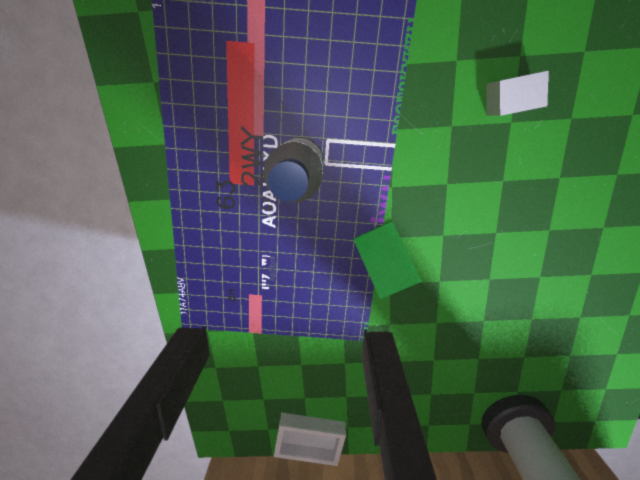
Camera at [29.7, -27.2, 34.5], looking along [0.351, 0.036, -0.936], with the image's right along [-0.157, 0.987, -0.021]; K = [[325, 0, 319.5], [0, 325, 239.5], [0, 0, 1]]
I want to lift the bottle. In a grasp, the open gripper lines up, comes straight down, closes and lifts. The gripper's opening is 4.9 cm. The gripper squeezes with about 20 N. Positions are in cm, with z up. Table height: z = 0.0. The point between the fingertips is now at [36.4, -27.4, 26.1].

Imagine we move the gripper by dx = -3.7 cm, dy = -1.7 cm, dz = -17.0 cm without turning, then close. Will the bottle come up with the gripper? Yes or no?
No

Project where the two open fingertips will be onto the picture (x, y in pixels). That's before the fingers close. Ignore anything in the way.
[263, 155] and [328, 156]

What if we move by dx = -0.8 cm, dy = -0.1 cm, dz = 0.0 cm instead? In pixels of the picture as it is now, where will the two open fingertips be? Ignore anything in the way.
[205, 318] and [364, 321]

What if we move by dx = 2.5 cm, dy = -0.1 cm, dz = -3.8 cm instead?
[232, 332] and [341, 334]

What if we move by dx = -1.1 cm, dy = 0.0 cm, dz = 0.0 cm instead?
[209, 312] and [370, 315]

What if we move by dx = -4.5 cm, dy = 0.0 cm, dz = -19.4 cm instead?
[290, 145] and [349, 145]

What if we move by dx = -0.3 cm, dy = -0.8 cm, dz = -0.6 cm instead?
[189, 317] and [337, 320]

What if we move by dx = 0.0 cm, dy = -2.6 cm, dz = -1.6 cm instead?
[149, 302] and [285, 304]
